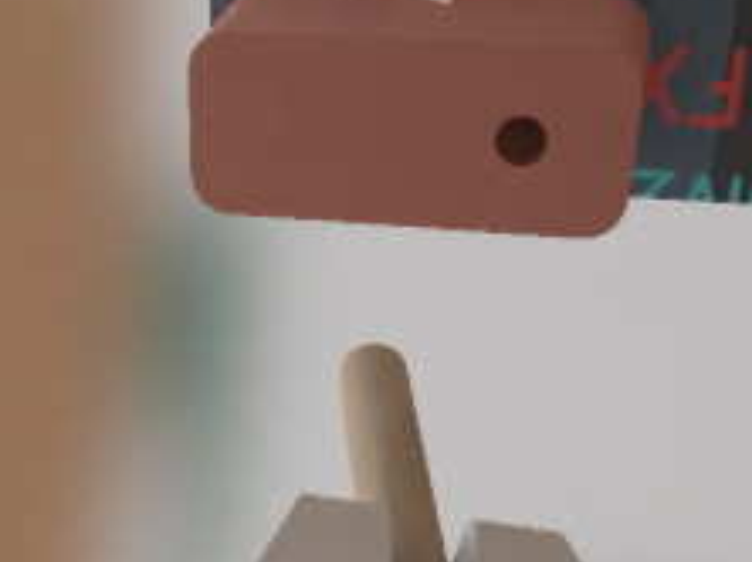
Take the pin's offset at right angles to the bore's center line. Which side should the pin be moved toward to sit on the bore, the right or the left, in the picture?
right

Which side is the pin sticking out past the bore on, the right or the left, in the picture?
left

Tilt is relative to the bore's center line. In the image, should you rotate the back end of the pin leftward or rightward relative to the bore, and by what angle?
Leftward, 13°

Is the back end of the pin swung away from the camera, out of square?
No

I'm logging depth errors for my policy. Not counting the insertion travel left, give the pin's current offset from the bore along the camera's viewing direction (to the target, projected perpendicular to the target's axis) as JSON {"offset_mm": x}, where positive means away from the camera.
{"offset_mm": -2}

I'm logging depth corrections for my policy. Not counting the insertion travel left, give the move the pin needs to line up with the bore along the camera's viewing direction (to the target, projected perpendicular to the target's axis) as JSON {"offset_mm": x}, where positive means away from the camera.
{"offset_mm": 2}

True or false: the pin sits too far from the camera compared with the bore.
False
